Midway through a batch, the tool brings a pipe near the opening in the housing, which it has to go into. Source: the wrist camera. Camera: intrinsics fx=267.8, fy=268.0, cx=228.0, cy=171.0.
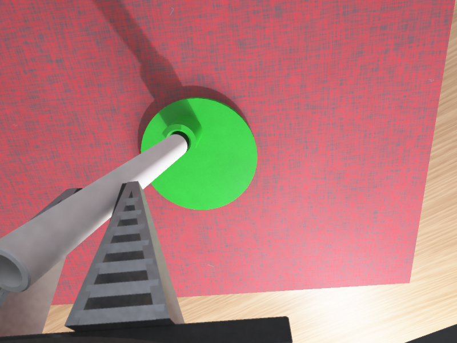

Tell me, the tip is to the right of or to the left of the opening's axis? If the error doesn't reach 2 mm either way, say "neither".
neither
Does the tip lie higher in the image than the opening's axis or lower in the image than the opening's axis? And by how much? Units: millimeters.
0 mm
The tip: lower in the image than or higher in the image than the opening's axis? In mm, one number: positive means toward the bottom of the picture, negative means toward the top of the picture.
0
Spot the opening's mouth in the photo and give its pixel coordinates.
(178, 142)
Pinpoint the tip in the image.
(176, 145)
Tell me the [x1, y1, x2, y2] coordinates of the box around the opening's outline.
[167, 131, 189, 152]
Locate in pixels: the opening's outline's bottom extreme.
(179, 152)
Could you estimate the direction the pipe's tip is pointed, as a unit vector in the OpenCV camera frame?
[0.20, -0.36, 0.91]
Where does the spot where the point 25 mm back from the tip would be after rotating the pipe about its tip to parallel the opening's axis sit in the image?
(167, 156)
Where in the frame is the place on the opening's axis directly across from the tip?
(175, 145)
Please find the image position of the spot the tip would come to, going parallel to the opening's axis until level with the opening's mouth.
(179, 141)
